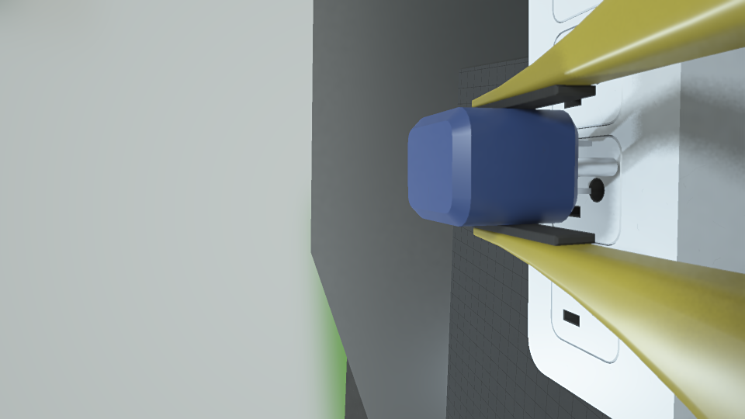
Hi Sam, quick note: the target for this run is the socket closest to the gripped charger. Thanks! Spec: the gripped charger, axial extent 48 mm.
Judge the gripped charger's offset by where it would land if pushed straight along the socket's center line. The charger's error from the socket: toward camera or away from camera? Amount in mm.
Toward camera, 8 mm.
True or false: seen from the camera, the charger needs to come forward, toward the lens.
False
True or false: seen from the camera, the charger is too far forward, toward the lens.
True
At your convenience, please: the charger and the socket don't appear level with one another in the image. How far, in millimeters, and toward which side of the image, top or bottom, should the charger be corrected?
Toward the bottom, 6 mm
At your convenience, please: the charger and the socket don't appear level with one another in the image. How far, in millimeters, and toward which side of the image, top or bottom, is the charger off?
Toward the top, 6 mm
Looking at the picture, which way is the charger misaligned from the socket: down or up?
Up
